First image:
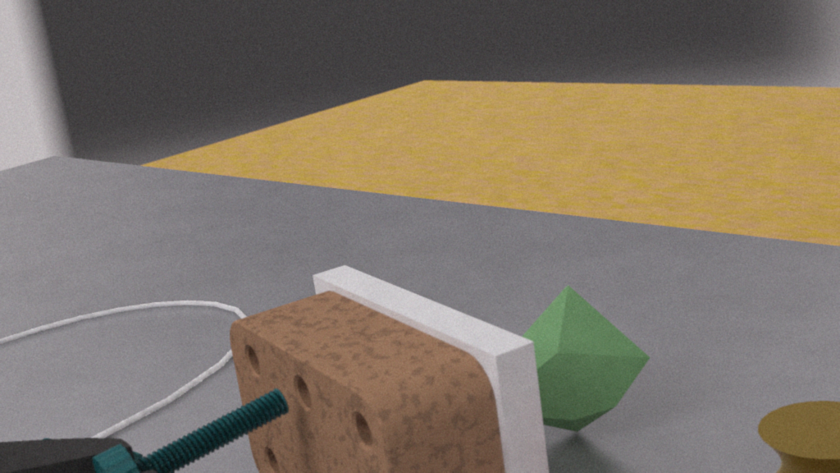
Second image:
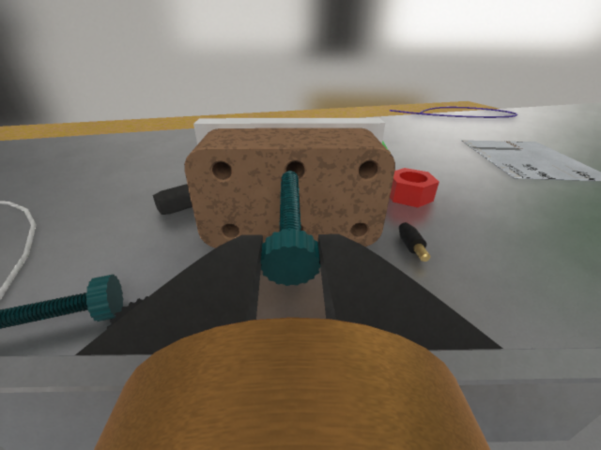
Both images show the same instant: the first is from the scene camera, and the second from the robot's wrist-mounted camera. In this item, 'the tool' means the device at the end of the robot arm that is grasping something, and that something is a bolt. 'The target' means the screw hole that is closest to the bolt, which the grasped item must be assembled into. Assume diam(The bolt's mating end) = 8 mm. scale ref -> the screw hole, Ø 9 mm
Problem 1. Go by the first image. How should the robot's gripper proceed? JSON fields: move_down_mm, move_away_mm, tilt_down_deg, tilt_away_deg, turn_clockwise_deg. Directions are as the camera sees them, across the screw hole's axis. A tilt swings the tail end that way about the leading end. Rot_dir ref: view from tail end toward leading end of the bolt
{"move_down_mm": 0.0, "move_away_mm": -2.9, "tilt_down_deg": -7, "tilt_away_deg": -3, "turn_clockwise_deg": 0}
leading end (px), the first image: [282, 400]
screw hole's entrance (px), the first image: [302, 393]
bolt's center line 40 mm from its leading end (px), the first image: [151, 468]
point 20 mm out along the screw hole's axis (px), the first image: [236, 417]
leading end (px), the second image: [289, 178]
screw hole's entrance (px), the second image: [295, 171]
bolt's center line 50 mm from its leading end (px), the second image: [290, 262]
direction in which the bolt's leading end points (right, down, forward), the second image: [-0.02, -0.65, 0.76]
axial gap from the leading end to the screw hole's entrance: 5.2 mm
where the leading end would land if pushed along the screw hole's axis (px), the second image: [289, 173]
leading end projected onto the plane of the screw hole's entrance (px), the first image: [298, 394]
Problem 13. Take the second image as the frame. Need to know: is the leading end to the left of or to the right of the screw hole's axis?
left
